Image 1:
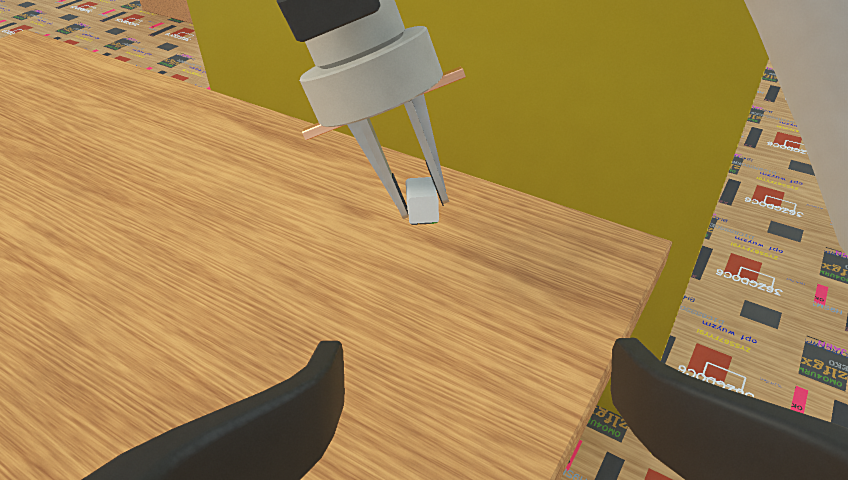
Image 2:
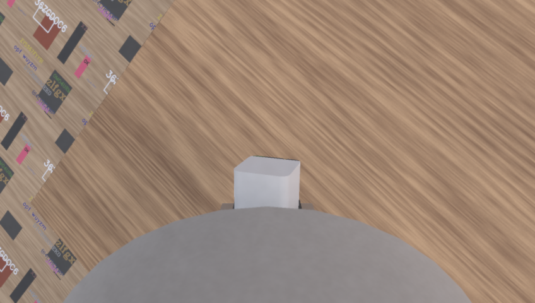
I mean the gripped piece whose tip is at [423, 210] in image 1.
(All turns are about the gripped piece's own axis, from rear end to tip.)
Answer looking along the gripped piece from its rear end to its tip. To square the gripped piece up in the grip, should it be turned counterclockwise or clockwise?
clockwise
